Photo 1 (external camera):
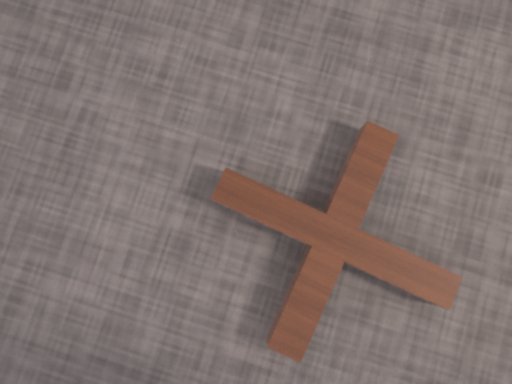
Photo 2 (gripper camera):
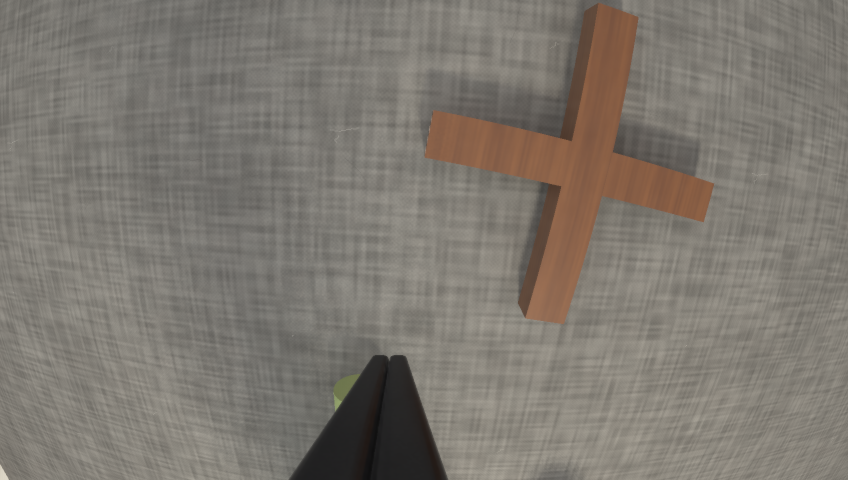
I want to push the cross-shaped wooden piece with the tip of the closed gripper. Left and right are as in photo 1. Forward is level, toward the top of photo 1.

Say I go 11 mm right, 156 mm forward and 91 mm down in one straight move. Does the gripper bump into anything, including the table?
No.
